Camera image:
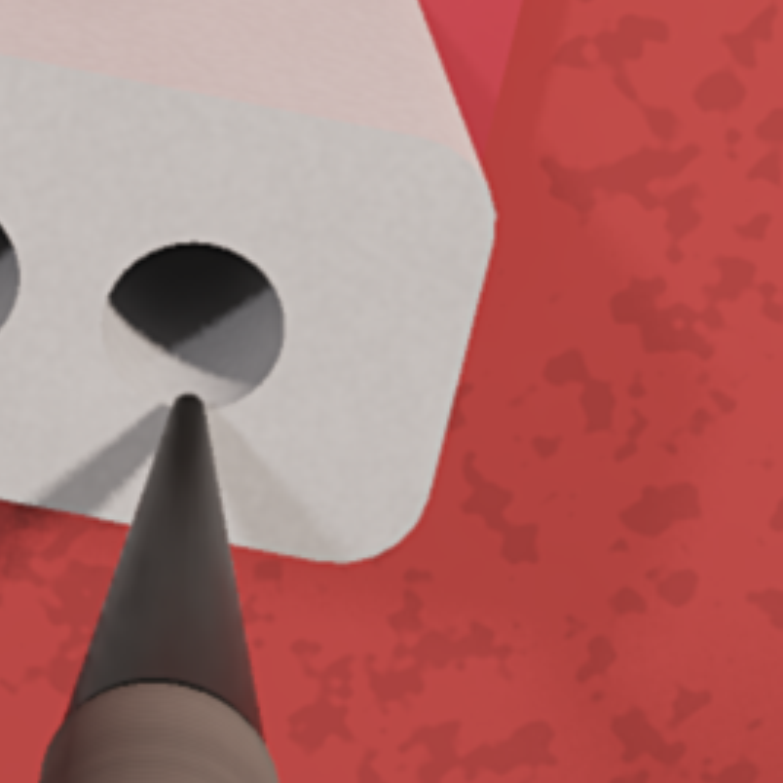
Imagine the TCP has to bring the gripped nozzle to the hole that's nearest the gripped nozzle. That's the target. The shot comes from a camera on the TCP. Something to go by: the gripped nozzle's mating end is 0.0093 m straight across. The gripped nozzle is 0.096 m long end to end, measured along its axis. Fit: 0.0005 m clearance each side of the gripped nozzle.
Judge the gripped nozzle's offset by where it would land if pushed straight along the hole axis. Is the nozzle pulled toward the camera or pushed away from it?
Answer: pushed
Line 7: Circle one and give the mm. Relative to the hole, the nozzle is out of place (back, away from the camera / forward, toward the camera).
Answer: Back, away from the camera, 4.2 mm
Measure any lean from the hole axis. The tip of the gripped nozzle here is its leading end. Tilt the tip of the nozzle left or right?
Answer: Left
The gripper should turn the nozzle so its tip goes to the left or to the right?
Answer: So the tip goes to the left.
